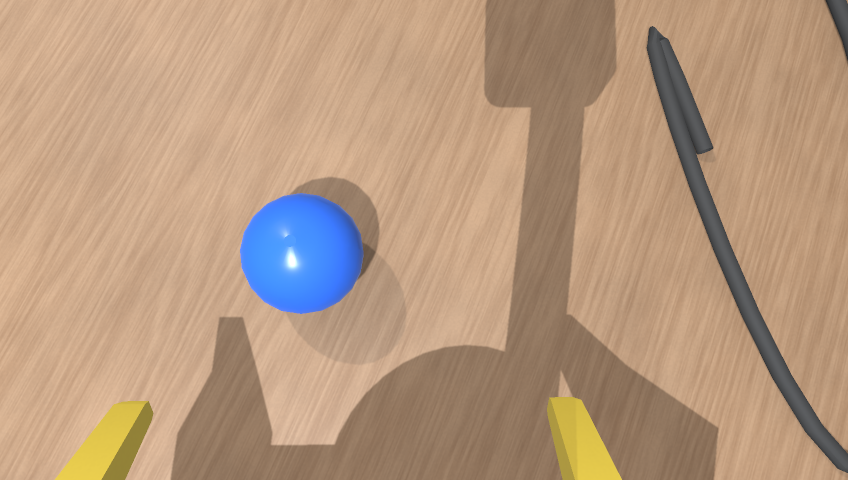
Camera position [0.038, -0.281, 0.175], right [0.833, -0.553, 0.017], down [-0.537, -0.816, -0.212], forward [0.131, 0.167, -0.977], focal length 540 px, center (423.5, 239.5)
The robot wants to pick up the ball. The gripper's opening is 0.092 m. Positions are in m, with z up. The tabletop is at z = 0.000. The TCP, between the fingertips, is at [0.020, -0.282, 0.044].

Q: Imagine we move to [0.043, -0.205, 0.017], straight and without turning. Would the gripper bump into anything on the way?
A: No

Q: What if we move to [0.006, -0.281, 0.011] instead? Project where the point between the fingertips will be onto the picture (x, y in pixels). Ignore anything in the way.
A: [319, 420]

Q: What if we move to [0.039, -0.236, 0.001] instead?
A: [340, 239]

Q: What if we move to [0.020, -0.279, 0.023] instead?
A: [352, 386]

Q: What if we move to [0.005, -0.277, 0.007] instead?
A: [311, 408]
